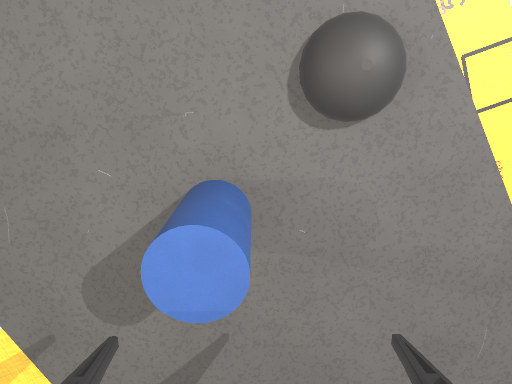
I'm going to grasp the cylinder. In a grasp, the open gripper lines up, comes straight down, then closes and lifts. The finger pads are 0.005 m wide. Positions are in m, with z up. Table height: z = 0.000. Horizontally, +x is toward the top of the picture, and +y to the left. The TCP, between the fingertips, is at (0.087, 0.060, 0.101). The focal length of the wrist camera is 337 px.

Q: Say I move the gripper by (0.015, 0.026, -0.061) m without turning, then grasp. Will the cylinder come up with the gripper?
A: Yes.

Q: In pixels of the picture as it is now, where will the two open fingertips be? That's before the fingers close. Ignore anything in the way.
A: (111, 243) and (305, 242)

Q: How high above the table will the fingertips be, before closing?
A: 0.040 m

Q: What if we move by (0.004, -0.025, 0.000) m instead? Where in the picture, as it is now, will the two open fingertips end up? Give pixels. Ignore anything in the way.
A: (181, 332) and (456, 330)

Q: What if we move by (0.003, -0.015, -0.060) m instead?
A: (185, 264) and (377, 262)
